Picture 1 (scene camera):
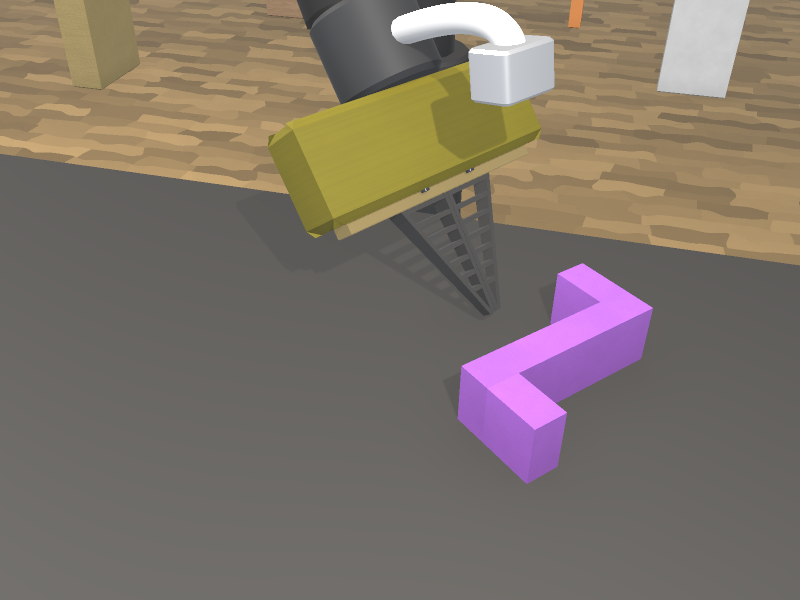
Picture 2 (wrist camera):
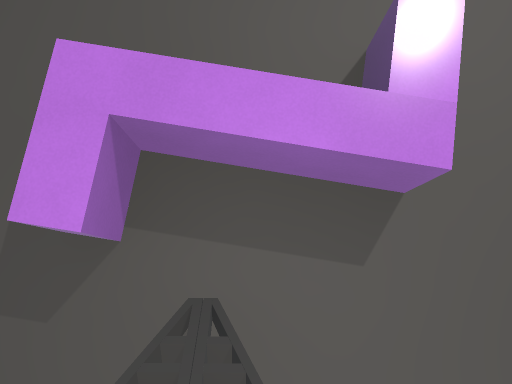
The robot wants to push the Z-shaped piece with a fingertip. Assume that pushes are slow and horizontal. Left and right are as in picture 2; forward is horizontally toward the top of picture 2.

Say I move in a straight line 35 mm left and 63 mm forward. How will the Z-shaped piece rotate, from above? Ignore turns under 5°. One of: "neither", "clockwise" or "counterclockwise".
clockwise
